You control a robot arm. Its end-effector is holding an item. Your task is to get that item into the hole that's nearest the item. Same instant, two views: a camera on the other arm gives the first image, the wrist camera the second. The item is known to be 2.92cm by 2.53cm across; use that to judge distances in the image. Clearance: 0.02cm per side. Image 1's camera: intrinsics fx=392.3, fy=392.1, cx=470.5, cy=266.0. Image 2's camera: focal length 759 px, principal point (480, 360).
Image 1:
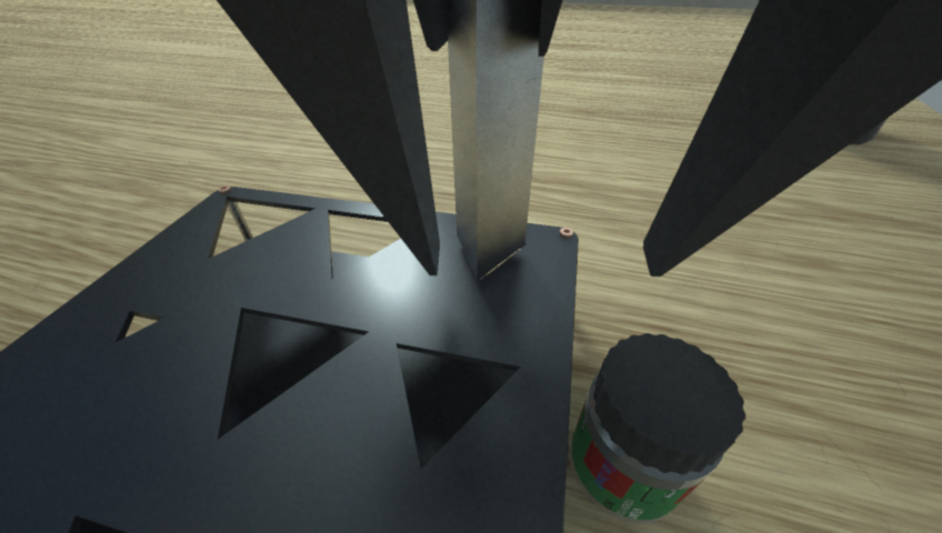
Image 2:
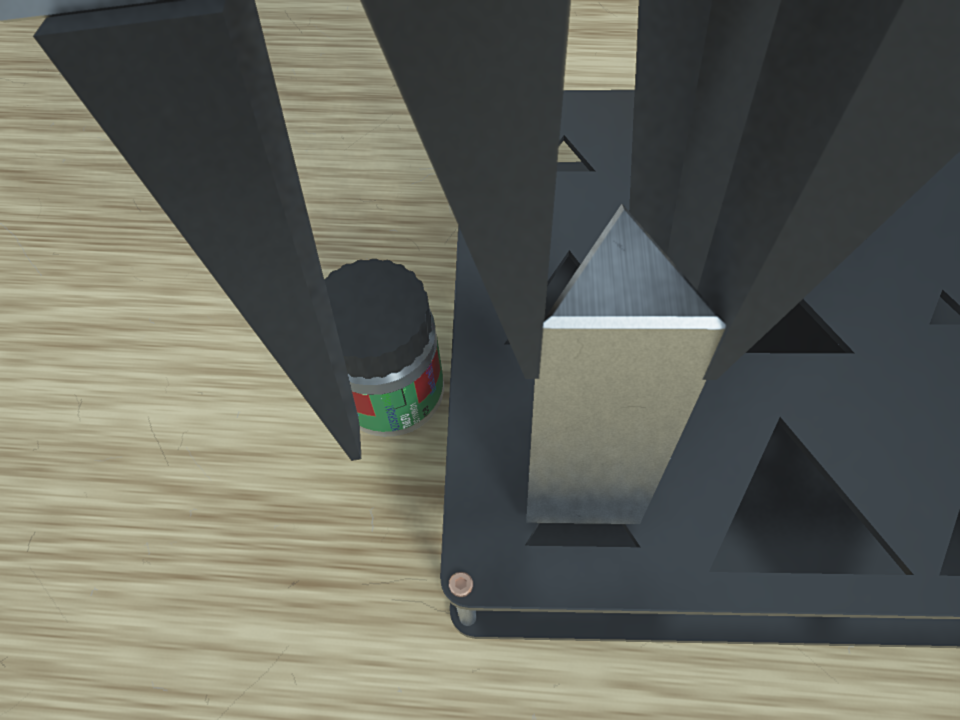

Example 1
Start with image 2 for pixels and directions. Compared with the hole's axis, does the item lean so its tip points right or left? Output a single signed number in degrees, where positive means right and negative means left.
0

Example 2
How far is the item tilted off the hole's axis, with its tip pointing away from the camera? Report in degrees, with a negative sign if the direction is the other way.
0

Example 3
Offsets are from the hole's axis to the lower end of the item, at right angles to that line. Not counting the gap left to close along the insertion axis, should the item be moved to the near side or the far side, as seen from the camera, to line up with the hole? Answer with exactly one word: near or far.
near

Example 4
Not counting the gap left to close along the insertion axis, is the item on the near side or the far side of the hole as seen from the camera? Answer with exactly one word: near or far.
far

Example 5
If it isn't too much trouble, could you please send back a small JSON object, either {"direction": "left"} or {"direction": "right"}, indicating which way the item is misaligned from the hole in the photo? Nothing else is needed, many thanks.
{"direction": "left"}

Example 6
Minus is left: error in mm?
-1.2 mm
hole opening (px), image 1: (488, 251)
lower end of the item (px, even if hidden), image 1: (486, 255)
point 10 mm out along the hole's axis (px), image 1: (488, 232)
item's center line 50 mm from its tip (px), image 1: (488, 136)
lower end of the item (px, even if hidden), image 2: (581, 493)
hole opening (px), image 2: (581, 514)
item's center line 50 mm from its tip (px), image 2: (600, 407)
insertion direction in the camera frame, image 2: [0.03, 0.51, 0.86]
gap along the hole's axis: 2.3 mm
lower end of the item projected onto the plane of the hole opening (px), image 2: (580, 497)
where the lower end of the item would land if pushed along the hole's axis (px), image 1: (486, 259)

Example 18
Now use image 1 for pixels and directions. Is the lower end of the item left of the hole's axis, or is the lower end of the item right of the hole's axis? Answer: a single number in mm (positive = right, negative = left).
-0.9

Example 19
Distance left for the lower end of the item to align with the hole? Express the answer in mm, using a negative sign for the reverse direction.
-0.9
